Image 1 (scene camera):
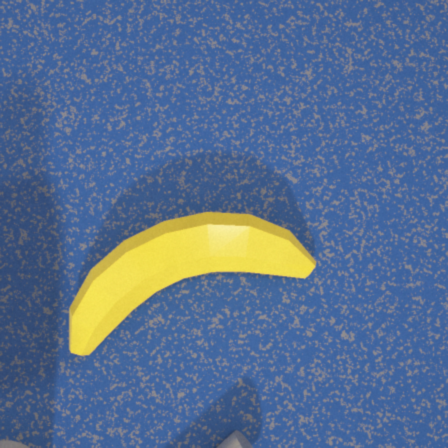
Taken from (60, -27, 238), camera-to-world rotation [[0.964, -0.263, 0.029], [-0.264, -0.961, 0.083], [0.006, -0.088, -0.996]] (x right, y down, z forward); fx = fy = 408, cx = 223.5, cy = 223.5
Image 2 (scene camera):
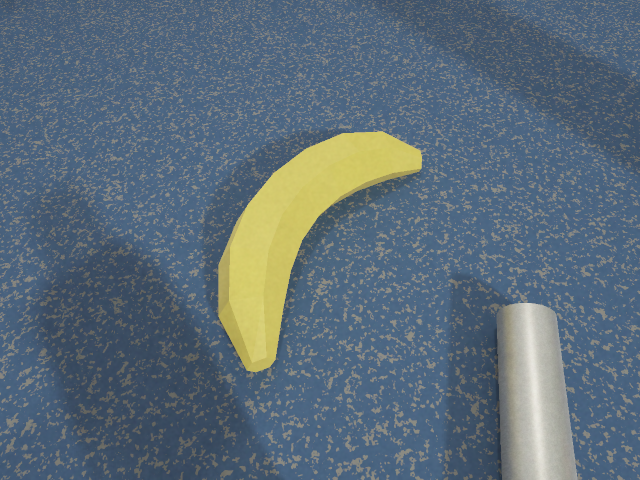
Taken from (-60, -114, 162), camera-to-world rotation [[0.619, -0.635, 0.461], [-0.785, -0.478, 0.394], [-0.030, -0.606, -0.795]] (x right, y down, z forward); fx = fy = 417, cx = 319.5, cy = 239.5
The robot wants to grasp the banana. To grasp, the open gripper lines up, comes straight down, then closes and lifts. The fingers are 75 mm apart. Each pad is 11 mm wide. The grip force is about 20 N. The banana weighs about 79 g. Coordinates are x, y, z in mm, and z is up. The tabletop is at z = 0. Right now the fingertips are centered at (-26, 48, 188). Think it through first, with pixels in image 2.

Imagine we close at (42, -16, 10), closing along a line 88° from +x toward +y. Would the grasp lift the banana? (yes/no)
Open fingertips: (249, 166) and (361, 237)
Their height above the table: 10 mm
Way in: clear.
The fingers overlap it by 18 mm from their tips.
Width at the pads: 32 mm
Once gripped, the pads press on it head-on.
Weight: about 79 g
Center of mass: (305, 210), 10 mm horizontally from the middle of where it's gripped
The pads can hold that.
Answer: yes
